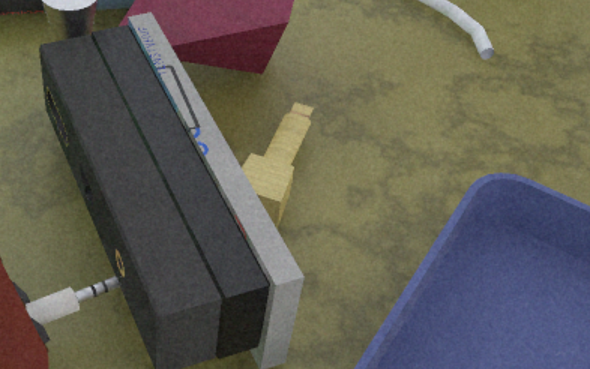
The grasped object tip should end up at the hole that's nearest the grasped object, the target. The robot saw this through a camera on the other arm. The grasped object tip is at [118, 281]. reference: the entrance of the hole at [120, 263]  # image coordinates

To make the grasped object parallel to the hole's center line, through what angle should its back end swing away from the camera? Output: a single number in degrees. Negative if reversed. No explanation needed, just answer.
4

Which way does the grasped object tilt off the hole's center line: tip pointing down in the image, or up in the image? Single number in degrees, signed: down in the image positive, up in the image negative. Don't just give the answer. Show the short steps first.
Tip at [118, 281]
20 mm back along its center line: [54, 306]
If it were straight, that would be at [51, 300]
The difference has a component of 6.9 px down in the image
At about 3.52 px/mm, that's 6.9 / 3.52 = 2.0 mm
Its back end leans asin(2.0 / 20) = 6° that way, so its tip points up in the image
=> -6
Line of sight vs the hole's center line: 80°
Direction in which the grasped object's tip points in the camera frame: [0.87, -0.34, 0.34]
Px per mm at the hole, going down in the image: 3.5
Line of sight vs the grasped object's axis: 76°

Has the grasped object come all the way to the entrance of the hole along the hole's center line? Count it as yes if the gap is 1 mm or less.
Yes
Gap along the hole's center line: 0.3 mm
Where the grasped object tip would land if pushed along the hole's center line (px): [119, 280]
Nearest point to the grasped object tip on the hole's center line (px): [119, 263]
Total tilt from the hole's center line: 7°
